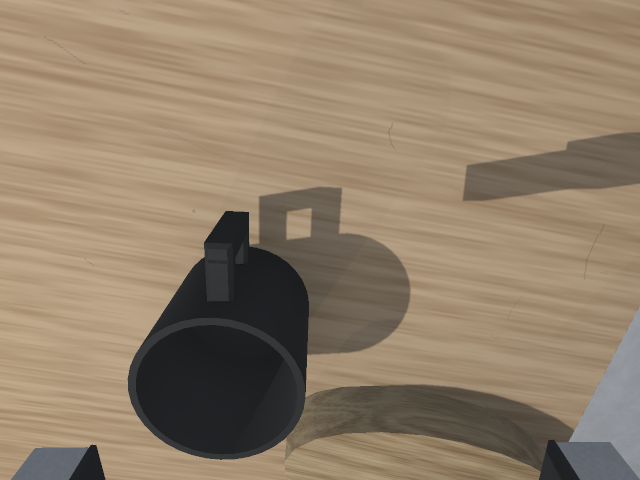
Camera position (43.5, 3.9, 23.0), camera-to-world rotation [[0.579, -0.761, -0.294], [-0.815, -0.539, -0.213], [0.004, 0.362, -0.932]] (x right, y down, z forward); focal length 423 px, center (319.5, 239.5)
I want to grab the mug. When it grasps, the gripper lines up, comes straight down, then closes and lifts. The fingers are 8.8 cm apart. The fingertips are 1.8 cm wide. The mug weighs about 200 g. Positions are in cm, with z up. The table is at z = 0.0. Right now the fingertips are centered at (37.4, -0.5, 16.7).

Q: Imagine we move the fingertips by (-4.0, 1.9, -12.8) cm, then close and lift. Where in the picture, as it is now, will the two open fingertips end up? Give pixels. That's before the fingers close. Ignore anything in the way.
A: (155, 283) and (330, 281)

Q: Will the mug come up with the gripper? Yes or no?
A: Yes

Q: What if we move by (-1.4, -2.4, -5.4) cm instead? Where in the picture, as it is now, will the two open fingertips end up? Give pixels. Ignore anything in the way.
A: (225, 391) and (482, 388)

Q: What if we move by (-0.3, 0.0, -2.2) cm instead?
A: (141, 407) and (488, 404)
